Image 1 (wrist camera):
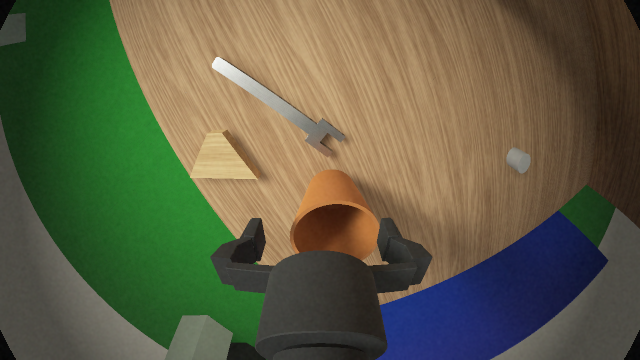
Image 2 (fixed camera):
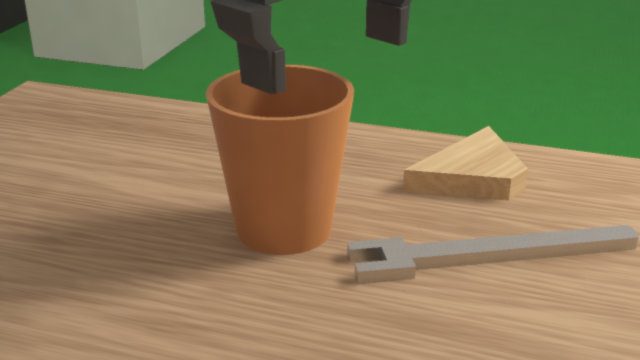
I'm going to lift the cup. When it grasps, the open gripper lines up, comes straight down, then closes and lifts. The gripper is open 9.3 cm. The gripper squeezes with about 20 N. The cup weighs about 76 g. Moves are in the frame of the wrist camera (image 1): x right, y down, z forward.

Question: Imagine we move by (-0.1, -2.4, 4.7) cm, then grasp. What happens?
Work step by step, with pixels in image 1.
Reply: Open fingertips: (274, 197) and (366, 197)
Their height above the table: 6.3 cm
Way in: a finger hits the cup at (378, 226).
Answer: A finger hits the cup on the way in.
